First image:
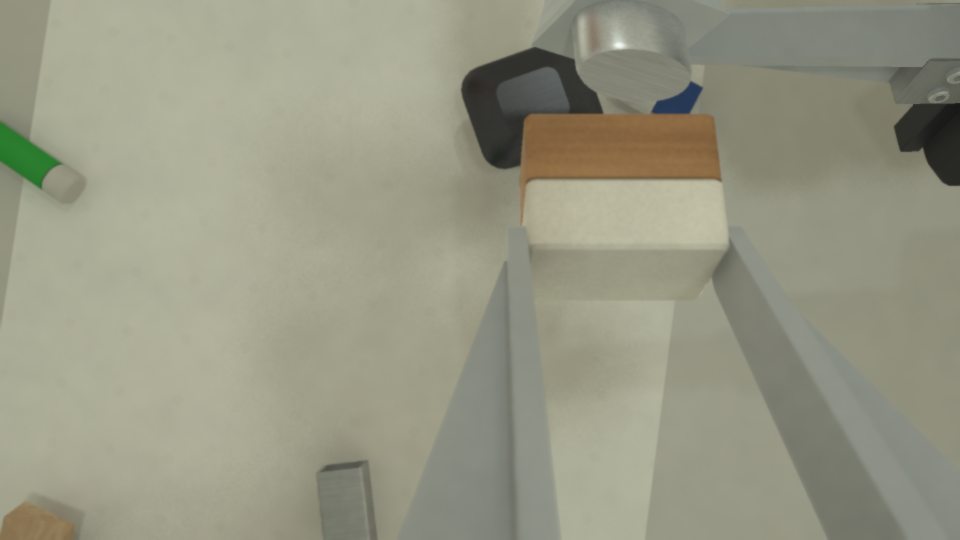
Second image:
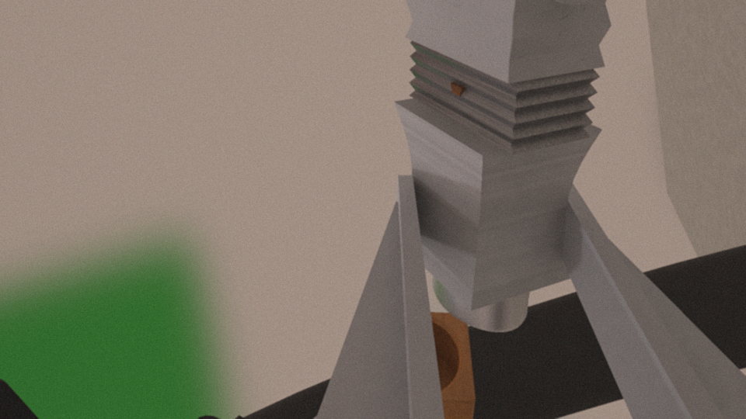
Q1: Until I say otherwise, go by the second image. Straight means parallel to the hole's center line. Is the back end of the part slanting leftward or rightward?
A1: It slants leftward.

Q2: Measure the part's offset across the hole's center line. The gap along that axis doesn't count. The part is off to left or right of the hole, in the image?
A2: Right

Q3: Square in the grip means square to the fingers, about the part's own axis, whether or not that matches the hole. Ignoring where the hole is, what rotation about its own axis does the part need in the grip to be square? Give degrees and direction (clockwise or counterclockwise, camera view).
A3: 27° clockwise

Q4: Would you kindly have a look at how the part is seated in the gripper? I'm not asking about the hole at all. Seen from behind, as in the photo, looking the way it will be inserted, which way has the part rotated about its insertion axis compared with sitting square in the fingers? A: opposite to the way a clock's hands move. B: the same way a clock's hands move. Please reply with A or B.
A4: A

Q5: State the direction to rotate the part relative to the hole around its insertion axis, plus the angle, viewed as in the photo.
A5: clockwise, 30°

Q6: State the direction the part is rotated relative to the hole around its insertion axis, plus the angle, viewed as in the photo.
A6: counterclockwise, 30°

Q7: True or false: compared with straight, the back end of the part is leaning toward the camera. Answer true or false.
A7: false

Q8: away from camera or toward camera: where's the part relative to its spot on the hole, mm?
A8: toward camera, 6.2 mm

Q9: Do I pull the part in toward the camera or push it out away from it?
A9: Push it out away from the camera, 6.2 mm.
